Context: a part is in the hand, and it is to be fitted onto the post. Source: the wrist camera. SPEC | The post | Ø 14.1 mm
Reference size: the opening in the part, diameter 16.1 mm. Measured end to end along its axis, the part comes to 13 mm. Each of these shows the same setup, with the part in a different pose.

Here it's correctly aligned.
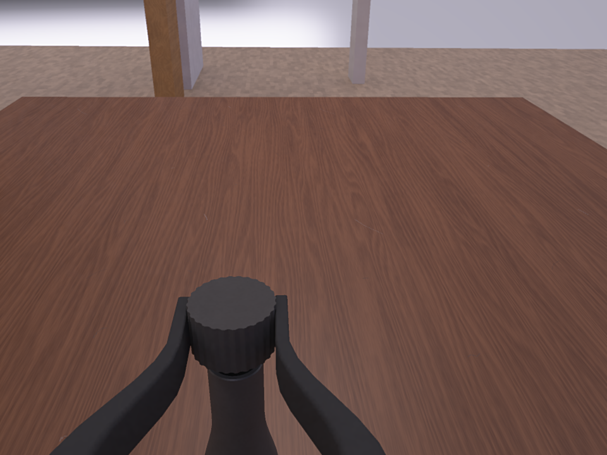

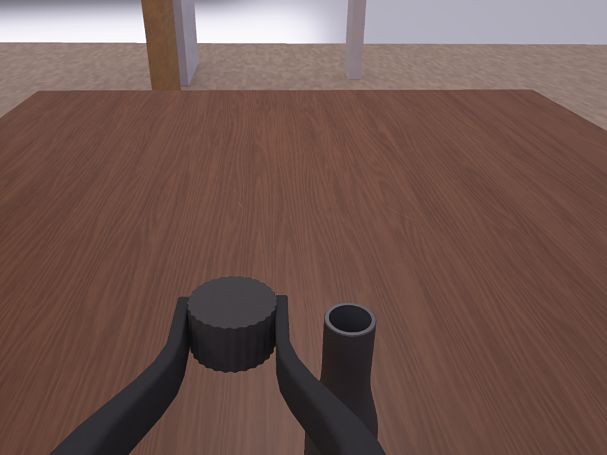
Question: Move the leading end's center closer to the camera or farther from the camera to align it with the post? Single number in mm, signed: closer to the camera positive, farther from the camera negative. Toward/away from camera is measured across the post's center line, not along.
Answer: -12.8

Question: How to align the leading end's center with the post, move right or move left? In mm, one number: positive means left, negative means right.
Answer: -29.8

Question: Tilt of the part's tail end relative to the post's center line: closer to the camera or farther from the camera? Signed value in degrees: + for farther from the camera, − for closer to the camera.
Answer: 2
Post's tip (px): [350, 318]

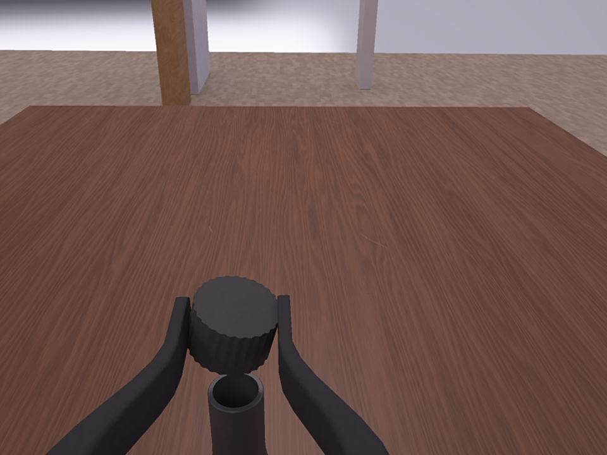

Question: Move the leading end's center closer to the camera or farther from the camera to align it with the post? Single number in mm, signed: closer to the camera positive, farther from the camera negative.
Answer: 3.9

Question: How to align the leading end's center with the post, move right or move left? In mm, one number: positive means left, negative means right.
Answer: -1.0

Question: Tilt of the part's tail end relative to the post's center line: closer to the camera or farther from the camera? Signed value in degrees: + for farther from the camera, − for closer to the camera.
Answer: -7
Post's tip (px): [235, 389]

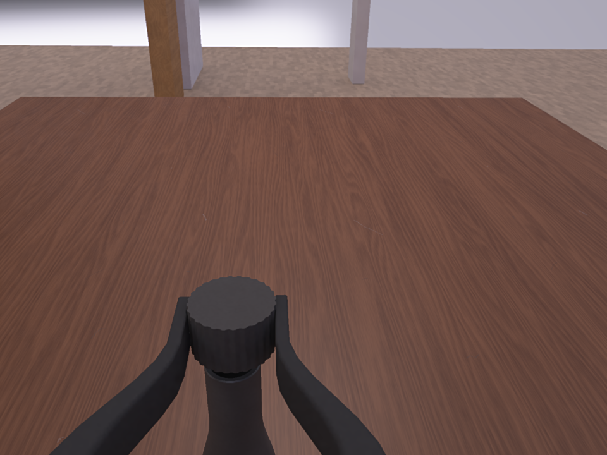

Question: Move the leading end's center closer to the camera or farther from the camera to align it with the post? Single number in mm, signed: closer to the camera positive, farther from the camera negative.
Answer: 0.4

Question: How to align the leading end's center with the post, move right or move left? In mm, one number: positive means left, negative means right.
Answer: 0.7

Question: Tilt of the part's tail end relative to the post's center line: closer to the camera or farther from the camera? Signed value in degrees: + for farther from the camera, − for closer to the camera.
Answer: 0
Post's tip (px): [232, 361]
